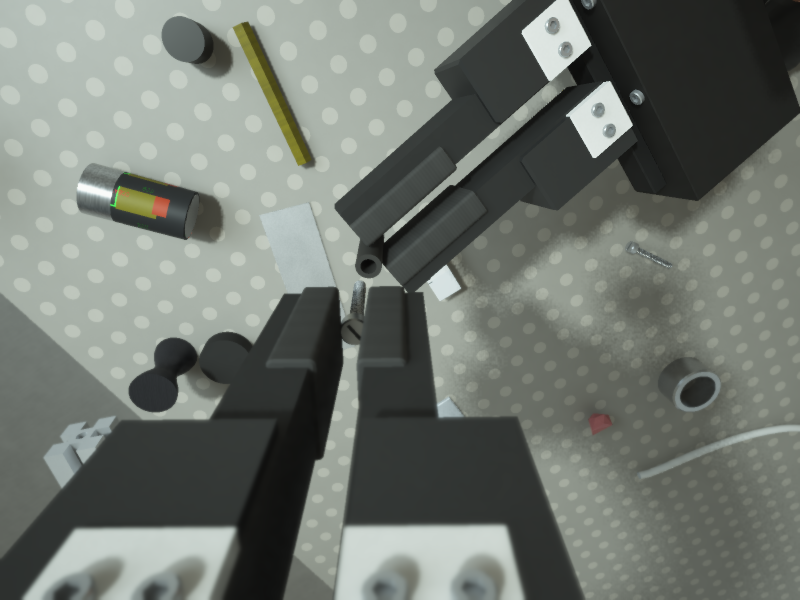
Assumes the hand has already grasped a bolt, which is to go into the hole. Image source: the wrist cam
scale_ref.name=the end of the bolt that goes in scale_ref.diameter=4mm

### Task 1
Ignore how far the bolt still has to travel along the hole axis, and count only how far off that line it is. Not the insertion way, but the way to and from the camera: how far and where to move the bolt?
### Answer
5.8 mm closer to the camera
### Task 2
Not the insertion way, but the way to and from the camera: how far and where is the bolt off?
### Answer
5.8 mm too far from the camera
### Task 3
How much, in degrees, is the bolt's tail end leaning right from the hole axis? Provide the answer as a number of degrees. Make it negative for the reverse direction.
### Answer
0.9
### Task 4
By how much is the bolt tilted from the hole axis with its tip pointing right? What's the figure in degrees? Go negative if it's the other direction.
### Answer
-0.9
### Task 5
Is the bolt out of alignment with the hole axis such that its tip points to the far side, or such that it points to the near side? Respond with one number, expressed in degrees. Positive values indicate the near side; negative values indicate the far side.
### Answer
-7.9
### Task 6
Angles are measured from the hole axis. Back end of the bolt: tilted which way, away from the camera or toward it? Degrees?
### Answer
Toward the camera, 7.9°
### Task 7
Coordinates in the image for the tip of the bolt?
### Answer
(360, 285)
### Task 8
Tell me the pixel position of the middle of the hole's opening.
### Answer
(368, 266)
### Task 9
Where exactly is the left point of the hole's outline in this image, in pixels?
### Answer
(360, 265)
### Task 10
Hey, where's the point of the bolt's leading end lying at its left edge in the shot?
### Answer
(354, 284)
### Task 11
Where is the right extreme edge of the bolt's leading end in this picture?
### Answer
(366, 286)
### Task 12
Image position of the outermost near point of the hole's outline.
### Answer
(369, 259)
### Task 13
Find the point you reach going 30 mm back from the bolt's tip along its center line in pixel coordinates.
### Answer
(355, 326)
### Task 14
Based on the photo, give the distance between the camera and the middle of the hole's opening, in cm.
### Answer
15.5 cm
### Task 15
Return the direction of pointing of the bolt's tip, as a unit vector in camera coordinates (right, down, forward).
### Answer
[-0.03, -0.38, 0.92]
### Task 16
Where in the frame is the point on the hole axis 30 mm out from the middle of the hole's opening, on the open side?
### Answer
(361, 316)
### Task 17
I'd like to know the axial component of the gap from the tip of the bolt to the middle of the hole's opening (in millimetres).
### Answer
2.9 mm
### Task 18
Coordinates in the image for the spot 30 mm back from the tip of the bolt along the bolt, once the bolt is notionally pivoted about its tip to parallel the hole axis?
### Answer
(351, 339)
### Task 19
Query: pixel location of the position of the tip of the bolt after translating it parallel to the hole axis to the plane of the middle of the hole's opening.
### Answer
(360, 281)
